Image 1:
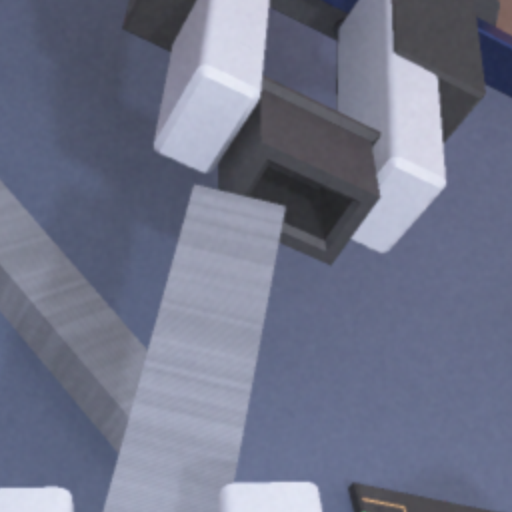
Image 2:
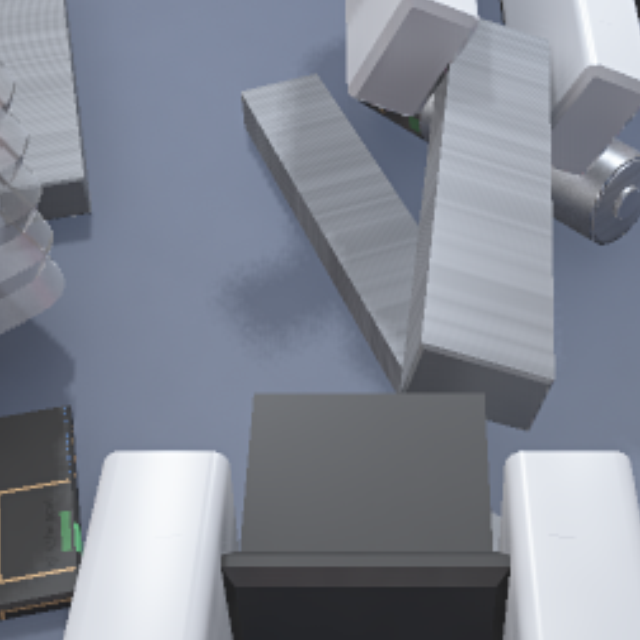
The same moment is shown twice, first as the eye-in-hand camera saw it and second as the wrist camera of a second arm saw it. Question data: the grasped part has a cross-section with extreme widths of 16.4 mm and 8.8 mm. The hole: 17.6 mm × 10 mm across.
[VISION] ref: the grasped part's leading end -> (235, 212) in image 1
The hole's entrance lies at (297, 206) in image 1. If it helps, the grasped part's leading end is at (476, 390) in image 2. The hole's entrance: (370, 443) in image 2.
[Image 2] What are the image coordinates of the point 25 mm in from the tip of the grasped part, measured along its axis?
(482, 267)

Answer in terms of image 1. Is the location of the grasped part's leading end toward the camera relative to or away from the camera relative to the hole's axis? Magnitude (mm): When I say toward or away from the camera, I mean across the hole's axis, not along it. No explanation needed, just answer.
5 mm toward

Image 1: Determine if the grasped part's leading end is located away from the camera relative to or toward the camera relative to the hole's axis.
toward

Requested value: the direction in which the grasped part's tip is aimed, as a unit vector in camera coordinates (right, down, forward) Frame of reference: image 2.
[-0.08, 0.62, -0.78]

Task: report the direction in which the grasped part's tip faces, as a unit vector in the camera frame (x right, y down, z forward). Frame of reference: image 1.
[0.18, -0.74, 0.64]

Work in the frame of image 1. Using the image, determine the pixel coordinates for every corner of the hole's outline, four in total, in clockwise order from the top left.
(269, 166), (352, 204), (324, 244), (243, 208)

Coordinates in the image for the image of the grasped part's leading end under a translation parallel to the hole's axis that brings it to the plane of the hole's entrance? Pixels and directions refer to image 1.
(235, 185)

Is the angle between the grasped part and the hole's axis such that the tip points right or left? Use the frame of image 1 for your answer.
right

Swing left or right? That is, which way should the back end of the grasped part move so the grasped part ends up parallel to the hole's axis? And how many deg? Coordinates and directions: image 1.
8° right

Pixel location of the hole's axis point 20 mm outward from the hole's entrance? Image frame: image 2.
(372, 314)

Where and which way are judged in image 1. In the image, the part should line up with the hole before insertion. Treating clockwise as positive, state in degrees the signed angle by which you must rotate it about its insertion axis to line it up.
+16°

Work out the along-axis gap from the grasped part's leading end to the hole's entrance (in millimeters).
9

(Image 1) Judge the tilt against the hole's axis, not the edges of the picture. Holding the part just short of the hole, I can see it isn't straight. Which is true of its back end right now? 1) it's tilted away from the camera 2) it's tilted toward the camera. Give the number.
1

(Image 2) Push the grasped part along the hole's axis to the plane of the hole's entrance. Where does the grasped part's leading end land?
(479, 450)

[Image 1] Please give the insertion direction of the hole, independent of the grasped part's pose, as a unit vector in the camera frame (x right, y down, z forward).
[0.04, -0.68, 0.73]

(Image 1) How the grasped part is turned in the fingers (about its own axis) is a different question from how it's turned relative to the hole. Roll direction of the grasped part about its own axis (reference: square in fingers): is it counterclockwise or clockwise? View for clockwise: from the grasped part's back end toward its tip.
clockwise

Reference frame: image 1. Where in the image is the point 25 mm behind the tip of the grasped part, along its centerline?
(212, 309)
